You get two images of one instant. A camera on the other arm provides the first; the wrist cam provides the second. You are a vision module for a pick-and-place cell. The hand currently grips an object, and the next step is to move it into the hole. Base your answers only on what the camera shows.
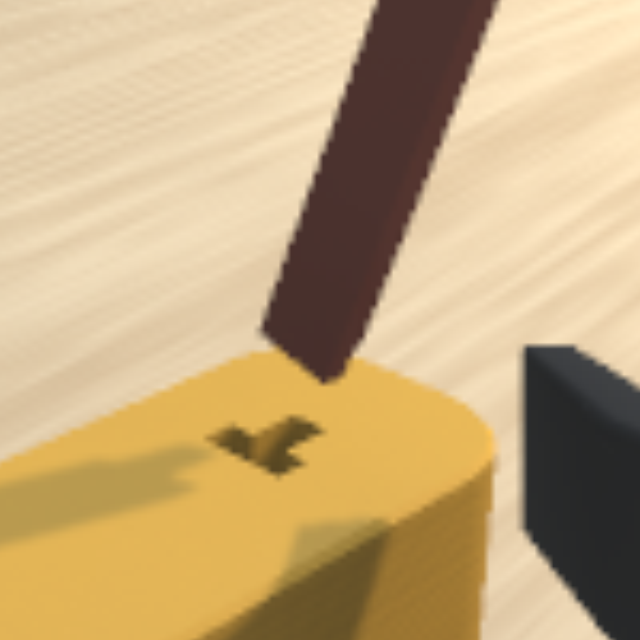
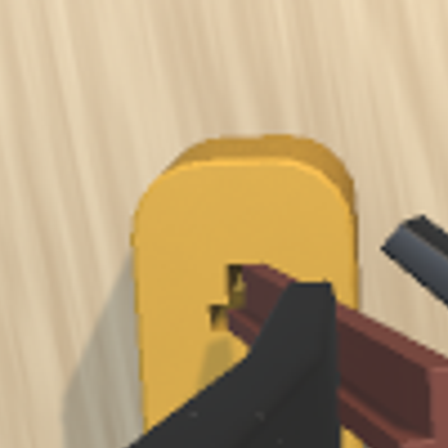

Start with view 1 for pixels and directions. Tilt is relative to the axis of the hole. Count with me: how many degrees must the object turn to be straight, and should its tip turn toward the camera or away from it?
7 degrees, toward the camera.

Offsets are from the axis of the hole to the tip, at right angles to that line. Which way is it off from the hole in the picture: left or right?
Right

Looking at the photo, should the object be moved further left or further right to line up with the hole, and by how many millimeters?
Further left, 3.9 mm

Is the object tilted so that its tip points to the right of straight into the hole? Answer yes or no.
no
